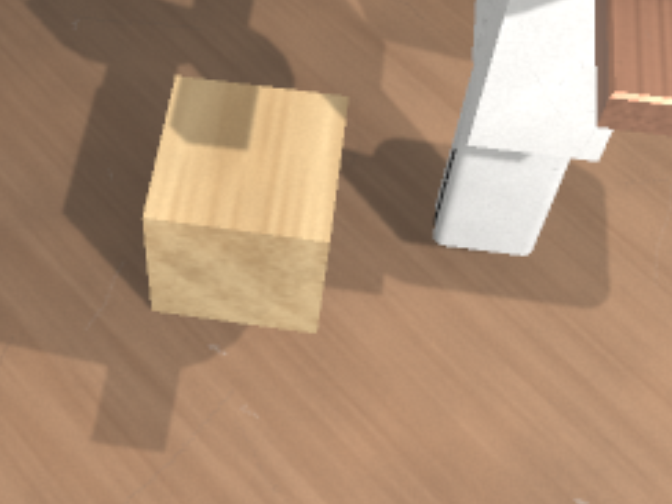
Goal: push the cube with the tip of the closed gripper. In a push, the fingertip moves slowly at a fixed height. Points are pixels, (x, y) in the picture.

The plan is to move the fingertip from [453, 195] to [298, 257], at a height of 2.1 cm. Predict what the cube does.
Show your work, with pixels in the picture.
In the picture, it goes mostly left.
The center of mass is at [247, 206]. Projected to the push's height, it's at [247, 197].
The push's line passes below the center of mass.
Pushing left, below the center of mass, turns it clockwise.
Answer: It slides, and turns clockwise by about 30° (seen from above).
